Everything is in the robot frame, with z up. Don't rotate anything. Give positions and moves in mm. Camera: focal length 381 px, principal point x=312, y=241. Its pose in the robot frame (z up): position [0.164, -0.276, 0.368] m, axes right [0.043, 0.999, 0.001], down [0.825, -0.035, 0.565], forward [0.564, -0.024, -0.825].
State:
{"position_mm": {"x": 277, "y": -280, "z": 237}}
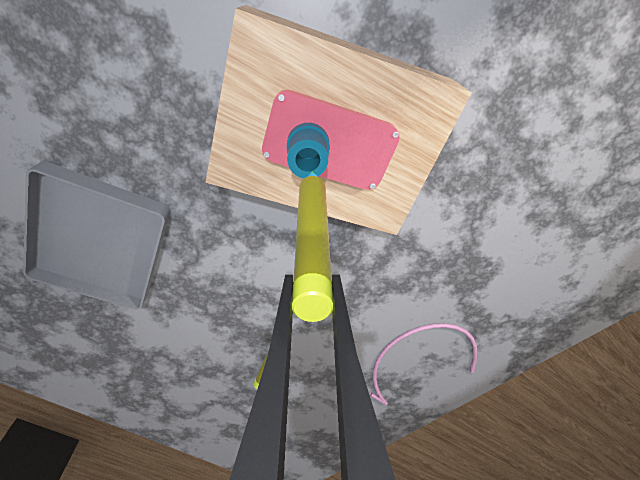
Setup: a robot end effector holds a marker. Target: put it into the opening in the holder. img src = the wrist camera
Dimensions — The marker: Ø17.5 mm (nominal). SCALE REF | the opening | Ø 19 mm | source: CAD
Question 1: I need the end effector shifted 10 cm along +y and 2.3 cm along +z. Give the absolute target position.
{"x": 277, "y": -180, "z": 260}
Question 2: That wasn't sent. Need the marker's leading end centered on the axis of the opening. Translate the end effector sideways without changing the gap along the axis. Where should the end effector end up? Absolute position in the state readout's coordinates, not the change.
{"x": 276, "y": -283, "z": 237}
